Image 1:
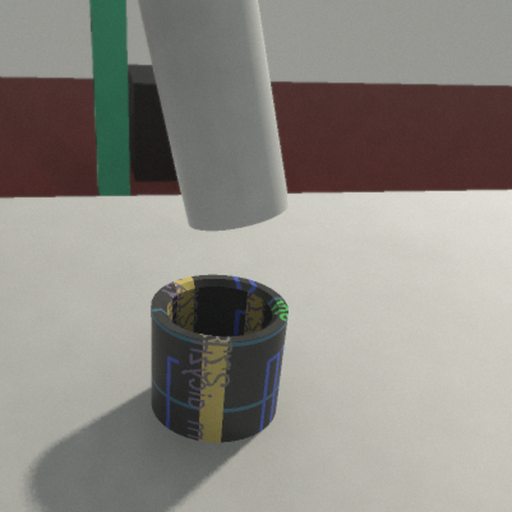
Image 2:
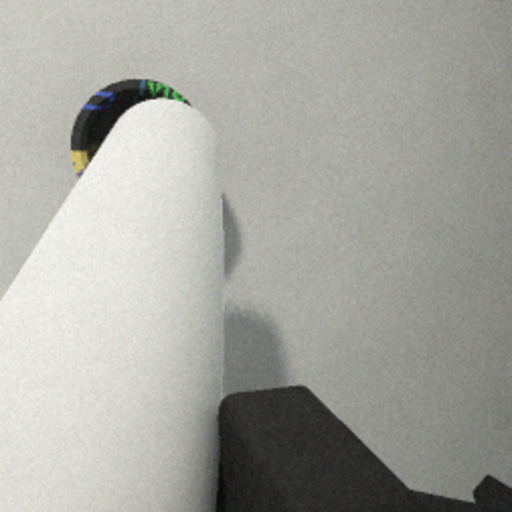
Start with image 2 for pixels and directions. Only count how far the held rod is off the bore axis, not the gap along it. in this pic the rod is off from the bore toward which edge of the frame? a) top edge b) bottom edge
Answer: a
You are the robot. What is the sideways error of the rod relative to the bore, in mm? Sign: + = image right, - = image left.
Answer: +4 mm
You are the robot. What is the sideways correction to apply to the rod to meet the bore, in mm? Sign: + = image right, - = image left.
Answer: -4 mm
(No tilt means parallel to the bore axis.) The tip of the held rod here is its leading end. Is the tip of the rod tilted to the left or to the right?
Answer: The tip is tilted to the right.
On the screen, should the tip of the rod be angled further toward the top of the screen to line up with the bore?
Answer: No
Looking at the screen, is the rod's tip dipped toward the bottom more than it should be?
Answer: No
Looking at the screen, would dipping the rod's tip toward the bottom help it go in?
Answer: Yes
